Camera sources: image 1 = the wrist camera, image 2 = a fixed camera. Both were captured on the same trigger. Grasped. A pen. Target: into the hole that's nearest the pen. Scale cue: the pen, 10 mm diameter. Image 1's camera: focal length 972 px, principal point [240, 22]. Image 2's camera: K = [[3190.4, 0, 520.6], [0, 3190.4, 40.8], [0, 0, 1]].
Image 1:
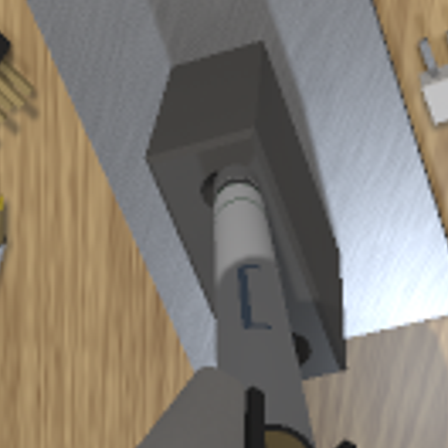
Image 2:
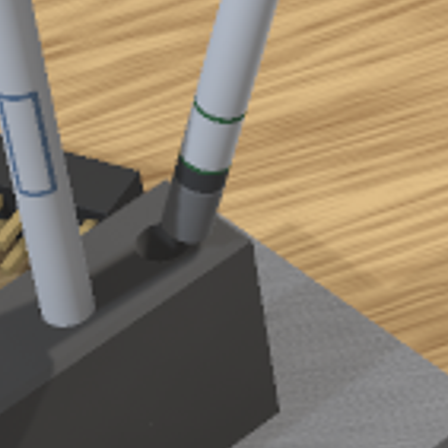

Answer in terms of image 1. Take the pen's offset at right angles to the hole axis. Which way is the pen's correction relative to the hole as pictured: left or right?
Left
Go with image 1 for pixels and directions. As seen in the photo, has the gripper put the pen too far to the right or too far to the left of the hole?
It has put it too far to the right.
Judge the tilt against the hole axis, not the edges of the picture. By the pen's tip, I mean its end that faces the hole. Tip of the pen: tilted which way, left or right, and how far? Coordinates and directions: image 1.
3° to the left
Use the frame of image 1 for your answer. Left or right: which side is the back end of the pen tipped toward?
Right
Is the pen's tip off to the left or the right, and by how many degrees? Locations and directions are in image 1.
The left, 3°
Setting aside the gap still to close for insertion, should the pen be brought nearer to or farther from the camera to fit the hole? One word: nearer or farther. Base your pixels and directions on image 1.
farther
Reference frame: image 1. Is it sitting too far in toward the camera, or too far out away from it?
Too far in toward the camera
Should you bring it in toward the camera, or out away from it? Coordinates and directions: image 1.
Out away from it
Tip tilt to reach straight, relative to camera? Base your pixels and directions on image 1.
19° toward the camera.
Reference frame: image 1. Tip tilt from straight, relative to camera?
19° away from the camera.
